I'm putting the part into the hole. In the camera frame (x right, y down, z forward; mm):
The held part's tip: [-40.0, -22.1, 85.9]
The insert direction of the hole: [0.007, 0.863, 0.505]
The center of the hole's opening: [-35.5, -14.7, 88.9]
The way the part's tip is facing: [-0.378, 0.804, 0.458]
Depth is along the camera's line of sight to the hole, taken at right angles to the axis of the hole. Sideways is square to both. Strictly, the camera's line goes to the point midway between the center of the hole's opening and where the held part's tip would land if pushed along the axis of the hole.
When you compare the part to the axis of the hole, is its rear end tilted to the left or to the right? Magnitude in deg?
21° right

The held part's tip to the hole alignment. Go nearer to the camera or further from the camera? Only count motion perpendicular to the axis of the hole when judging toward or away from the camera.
nearer

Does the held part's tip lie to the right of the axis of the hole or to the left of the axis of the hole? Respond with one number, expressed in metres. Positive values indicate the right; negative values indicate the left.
-0.0035
